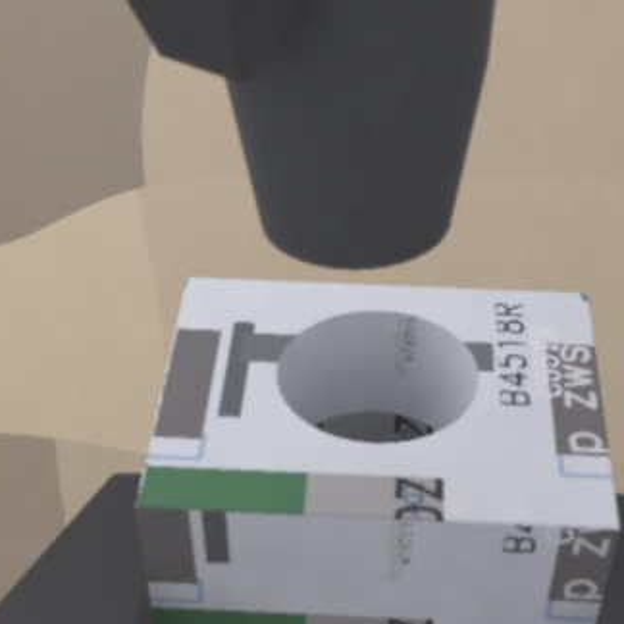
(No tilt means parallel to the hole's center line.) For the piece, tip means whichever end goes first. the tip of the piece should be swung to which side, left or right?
left
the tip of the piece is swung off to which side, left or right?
right
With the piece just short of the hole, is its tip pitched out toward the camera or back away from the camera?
Out toward the camera
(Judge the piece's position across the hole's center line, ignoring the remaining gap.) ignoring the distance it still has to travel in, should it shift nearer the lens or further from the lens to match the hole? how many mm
further from the lens, 9 mm
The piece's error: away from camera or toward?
Toward the camera.
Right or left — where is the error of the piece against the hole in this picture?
Left
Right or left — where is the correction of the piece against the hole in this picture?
Right
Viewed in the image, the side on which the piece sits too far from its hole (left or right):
Left
